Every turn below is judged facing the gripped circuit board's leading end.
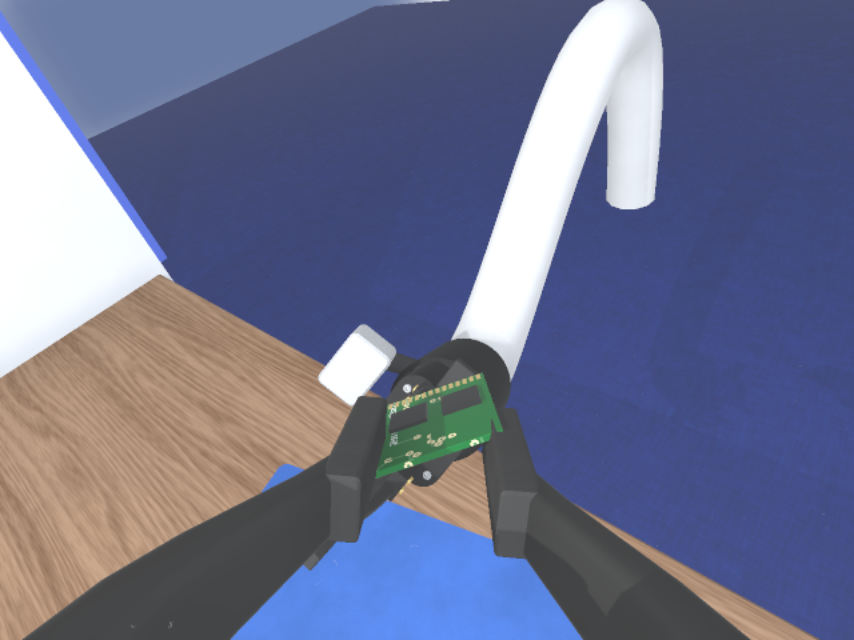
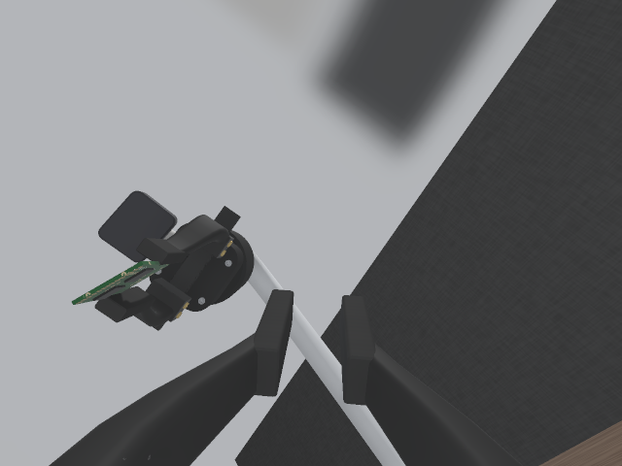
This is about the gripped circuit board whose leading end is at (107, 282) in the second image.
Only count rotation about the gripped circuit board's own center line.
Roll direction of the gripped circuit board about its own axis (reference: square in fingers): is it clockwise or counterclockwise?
Clockwise
